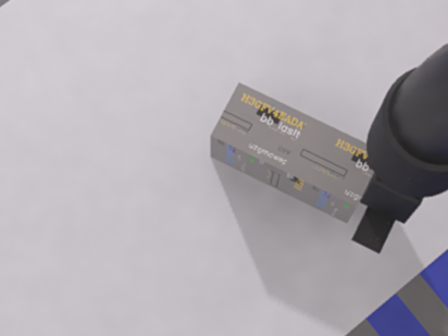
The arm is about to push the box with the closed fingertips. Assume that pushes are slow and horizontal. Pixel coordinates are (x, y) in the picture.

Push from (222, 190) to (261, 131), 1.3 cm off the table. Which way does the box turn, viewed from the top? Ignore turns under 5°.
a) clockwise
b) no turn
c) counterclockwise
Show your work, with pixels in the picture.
In the picture, it goes mostly up.
The center of mass is at (294, 154). Projected to the push's height, it's at (292, 160).
The push's line passes left of the center of mass.
Pushing up, left of the center of mass, turns it clockwise.
Answer: a
